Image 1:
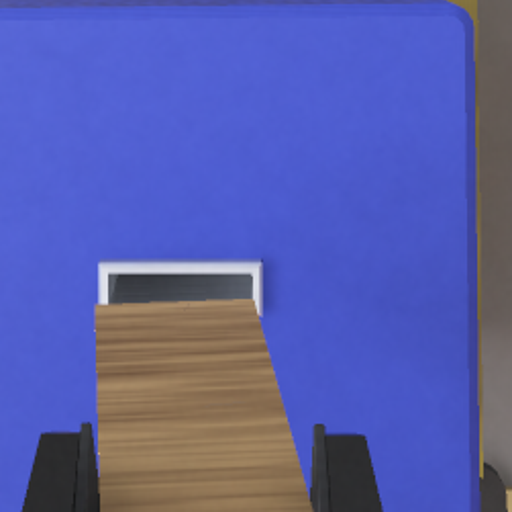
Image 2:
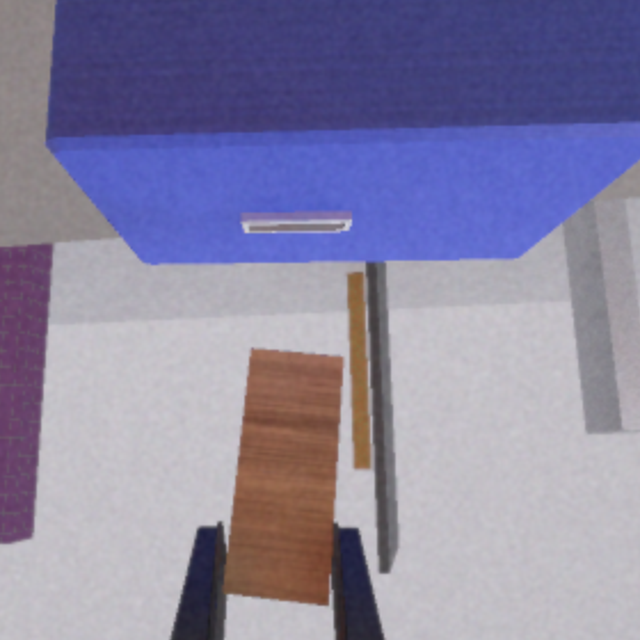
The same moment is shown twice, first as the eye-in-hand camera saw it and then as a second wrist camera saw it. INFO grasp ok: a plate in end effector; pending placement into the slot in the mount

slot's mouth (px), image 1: x=180, y=290
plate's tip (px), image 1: x=174, y=315
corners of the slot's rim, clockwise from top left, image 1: x=107, y=273, x=252, y=273, x=252, y=307, x=108, y=307
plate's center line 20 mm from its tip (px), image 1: x=188, y=410
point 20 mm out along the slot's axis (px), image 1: x=174, y=339
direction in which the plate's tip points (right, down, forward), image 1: [-0.05, -0.18, 0.98]
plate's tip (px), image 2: x=297, y=354
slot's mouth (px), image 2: x=296, y=227
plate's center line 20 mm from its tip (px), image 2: x=287, y=462
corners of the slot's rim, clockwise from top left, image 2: x=247, y=225, x=345, y=223, x=343, y=230, x=249, y=231
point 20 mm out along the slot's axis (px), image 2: x=298, y=330
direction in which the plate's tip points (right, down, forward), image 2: [0.11, -0.92, 0.38]
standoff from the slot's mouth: 23.9 mm
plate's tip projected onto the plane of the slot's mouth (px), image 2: x=295, y=233
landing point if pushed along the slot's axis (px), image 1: x=181, y=260
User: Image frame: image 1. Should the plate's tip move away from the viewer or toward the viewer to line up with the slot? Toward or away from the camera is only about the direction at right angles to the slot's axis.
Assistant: away
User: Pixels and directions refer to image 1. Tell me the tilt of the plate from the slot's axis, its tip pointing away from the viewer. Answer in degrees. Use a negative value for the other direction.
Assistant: -8.6
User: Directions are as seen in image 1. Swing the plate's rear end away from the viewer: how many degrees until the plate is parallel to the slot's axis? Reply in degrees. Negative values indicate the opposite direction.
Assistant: -8.6
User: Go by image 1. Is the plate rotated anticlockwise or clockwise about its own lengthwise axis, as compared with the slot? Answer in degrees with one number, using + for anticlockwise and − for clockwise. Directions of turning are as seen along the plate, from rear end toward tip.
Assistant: 0.0
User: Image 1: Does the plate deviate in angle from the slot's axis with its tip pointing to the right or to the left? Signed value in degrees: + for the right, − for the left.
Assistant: -7.0
